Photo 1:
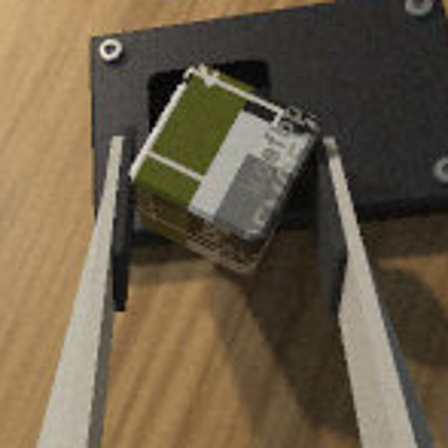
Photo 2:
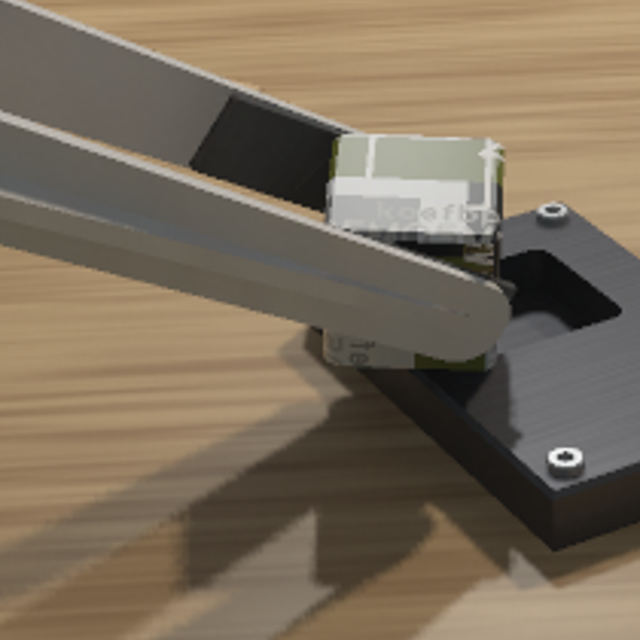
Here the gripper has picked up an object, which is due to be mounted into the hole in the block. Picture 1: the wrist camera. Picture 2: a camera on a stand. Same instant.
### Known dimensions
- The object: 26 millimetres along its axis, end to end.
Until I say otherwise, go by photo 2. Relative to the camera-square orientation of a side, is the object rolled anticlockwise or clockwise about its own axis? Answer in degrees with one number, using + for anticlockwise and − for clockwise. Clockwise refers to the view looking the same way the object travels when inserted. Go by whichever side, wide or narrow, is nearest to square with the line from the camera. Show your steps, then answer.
Across its lower end, its midline runs from x=335, y=315 to x=491, y=321
Square to the camera, that would run from x=334, y=317 to x=491, y=319
So it's rolled about 2° clockwise
Final answer: -2

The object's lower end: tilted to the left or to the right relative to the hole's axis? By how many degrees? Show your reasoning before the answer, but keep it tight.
Lower end at x=413, y=318
20 mm back along its center line: x=415, y=216
If it were straight, that would be at x=407, y=204
The difference has a component of 7.2 px to the right
At about 6.55 px/mm, that's 7.2 / 6.55 = 1.1 mm
Its tail end leans asin(1.1 / 20) = 3° that way, so its lower end points to the left
Final answer: left, 3 degrees

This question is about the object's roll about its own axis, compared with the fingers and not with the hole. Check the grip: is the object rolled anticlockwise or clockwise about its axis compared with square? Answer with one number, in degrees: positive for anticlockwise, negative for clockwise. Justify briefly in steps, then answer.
Across its lower end, its midline runs from x=335, y=315 to x=491, y=321
Square in the fingers, that would run from x=341, y=338 to x=483, y=299
So it's rolled about 27° clockwise
Final answer: -27

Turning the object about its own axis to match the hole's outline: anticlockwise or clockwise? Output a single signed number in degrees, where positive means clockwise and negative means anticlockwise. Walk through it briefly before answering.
Across its lower end, its midline runs from x=335, y=315 to x=491, y=321
Matched to the hole, that would run from x=343, y=341 to x=480, y=296
So it's rolled about 31° clockwise
Final answer: -31

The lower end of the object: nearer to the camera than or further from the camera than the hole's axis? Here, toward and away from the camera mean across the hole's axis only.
nearer

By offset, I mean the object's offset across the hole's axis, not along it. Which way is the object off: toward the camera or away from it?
Toward the camera, 9.6 mm.

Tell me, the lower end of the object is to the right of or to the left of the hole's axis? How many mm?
left, 15.8 mm

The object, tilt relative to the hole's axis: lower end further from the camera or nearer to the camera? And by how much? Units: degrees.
further, 10 degrees

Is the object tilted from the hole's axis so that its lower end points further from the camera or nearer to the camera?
further
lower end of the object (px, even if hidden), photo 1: x=220, y=195
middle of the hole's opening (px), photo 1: x=210, y=120
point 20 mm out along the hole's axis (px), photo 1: x=195, y=78
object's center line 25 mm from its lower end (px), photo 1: x=225, y=150
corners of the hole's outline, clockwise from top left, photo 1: x=146, y=73, x=267, y=56, x=280, y=171, x=152, y=186
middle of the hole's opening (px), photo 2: x=512, y=300
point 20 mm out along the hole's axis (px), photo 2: x=509, y=189
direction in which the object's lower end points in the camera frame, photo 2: [-0.05, 0.79, 0.61]
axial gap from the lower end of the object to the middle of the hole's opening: 2.8 mm
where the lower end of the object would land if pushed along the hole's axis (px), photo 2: x=413, y=334
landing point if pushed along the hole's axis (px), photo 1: x=221, y=199
